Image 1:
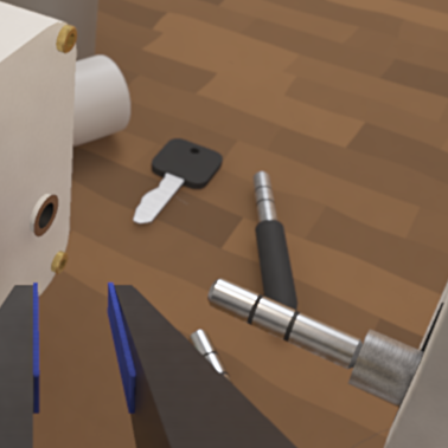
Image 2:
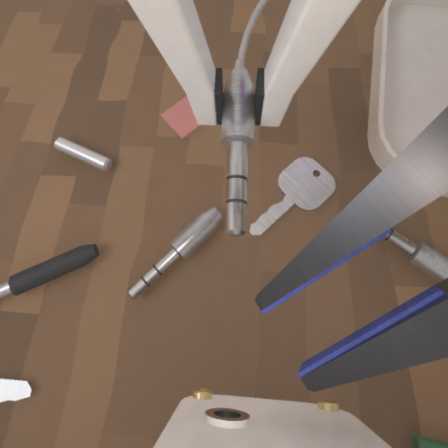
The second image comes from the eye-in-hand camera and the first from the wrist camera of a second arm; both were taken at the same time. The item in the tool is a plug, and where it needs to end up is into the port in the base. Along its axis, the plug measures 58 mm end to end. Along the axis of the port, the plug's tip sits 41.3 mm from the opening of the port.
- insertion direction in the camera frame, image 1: [-0.83, -0.33, 0.45]
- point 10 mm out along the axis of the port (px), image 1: (83, 232)
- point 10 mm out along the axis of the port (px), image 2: (228, 363)
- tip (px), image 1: (212, 290)
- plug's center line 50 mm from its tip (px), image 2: (239, 92)

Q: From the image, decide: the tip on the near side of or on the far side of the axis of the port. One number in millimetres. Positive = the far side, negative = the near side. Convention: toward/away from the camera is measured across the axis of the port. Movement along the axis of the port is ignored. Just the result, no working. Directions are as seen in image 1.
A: -1
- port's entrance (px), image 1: (46, 215)
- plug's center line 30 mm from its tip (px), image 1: (358, 356)
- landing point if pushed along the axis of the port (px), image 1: (44, 214)
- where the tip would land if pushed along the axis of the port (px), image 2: (230, 415)
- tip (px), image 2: (235, 235)
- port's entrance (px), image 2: (227, 414)
